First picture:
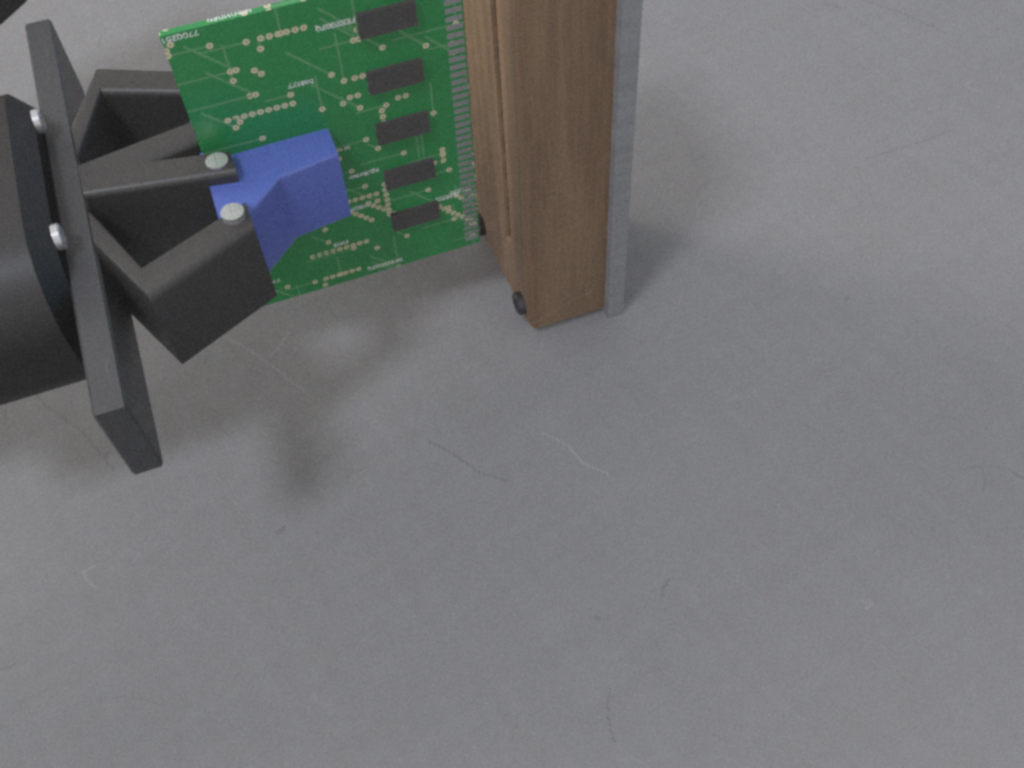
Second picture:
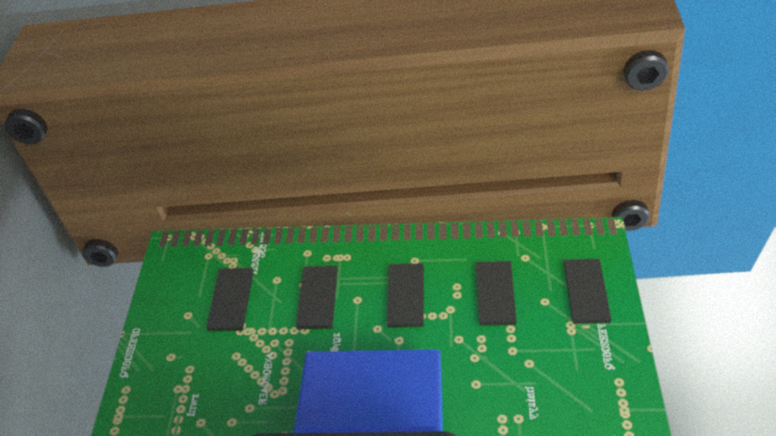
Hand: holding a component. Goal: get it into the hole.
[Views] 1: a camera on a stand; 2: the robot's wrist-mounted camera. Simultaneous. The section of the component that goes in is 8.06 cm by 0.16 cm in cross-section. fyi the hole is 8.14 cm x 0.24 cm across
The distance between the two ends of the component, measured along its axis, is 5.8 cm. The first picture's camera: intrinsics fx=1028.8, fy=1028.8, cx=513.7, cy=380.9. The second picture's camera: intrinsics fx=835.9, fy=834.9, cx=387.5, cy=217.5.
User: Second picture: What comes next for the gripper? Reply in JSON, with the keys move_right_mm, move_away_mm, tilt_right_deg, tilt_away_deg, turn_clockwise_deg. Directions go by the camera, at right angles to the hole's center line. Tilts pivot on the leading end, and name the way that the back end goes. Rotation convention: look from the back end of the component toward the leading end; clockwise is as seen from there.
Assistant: {"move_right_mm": -0.2, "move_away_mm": 0.1, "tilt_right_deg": 0, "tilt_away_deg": 0, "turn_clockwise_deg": -4}
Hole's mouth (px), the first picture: [500, 112]
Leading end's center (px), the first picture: [470, 120]
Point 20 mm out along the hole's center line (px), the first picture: [416, 135]
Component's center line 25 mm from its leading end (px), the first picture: [364, 149]
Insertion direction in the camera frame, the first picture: [0.94, -0.30, 0.18]
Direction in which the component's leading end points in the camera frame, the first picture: [0.94, -0.30, 0.18]
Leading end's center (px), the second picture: [382, 226]
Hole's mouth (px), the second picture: [383, 197]
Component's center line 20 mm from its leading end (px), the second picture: [378, 321]
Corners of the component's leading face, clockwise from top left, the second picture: [162, 229], [611, 216], [609, 223], [165, 236]
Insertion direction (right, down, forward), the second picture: [0.03, -0.73, 0.68]
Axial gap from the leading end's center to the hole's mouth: 7 mm
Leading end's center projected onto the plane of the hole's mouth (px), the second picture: [384, 197]
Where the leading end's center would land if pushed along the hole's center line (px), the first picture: [500, 112]

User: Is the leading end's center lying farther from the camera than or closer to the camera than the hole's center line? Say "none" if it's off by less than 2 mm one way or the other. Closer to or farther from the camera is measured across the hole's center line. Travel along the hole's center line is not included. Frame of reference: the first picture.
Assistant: none
